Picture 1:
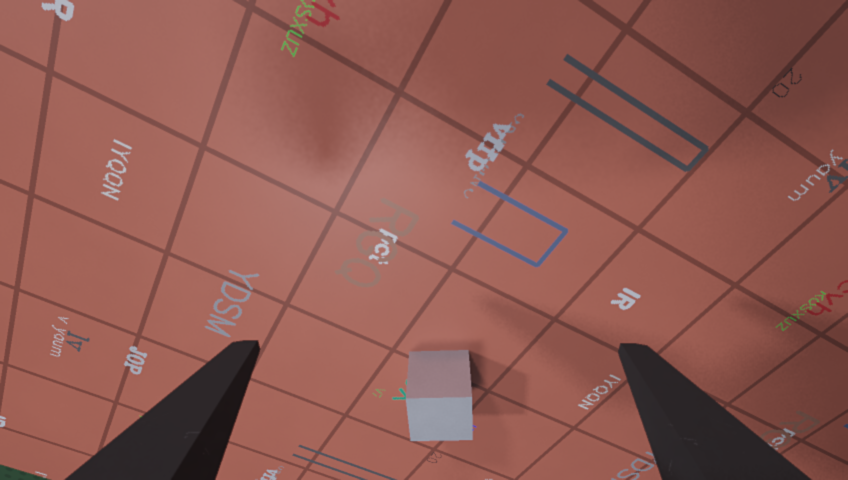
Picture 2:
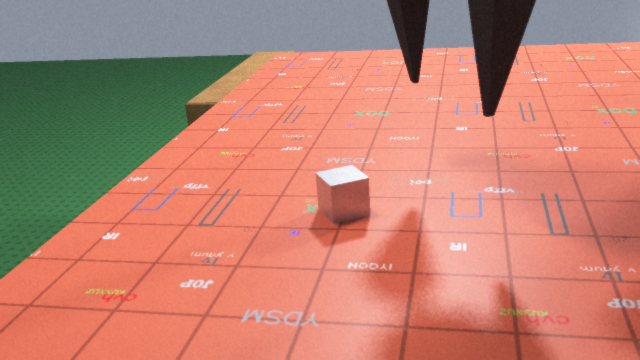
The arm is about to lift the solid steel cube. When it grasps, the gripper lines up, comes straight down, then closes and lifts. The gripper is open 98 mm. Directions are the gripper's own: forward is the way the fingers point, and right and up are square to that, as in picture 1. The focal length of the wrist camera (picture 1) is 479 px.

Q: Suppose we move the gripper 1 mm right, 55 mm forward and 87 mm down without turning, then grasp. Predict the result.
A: It's held firmly, and lifts cleanly.

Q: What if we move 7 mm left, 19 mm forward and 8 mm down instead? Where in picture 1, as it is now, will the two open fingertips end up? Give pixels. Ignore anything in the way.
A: (260, 322) and (570, 324)

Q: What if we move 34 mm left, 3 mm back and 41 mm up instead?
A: (76, 219) and (505, 219)

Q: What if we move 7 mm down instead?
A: (263, 362) and (614, 365)

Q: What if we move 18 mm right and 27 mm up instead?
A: (309, 262) and (715, 263)
